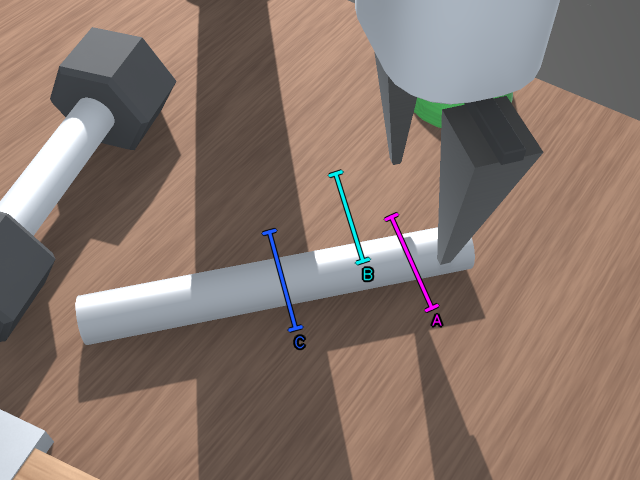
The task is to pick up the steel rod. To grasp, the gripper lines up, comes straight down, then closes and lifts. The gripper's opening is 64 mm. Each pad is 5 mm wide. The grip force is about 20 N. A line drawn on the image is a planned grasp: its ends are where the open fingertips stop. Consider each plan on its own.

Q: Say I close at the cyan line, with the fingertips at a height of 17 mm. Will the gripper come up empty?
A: Yes.

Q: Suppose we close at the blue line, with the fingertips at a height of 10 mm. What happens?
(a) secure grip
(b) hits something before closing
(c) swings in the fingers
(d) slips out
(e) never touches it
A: a
